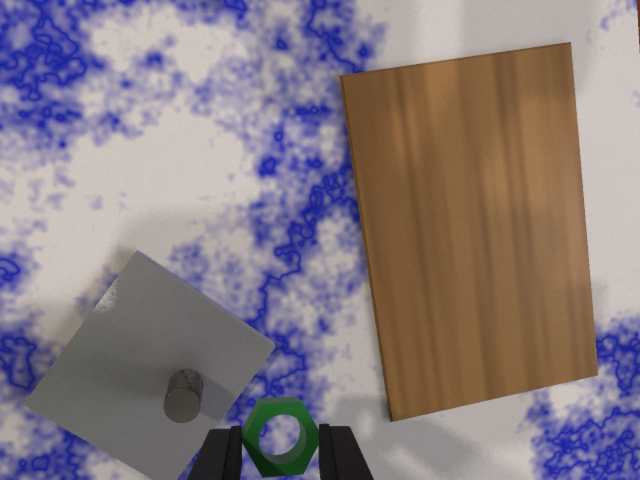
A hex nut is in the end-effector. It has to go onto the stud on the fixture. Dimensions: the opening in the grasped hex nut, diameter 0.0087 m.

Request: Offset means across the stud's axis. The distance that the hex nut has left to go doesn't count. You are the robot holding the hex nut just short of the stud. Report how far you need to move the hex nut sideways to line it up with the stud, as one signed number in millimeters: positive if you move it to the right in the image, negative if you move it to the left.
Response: -19.1 mm
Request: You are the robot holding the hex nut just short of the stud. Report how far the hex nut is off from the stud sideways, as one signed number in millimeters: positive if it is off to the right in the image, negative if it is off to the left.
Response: +19.1 mm
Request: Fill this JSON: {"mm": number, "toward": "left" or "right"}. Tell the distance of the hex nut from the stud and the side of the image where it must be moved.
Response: {"mm": 19.1, "toward": "left"}
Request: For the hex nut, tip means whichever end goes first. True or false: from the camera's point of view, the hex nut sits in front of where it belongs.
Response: True
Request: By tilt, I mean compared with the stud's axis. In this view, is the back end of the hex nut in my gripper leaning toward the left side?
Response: No
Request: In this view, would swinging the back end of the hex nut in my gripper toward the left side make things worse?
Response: No
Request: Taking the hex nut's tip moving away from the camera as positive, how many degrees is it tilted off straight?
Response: 15°
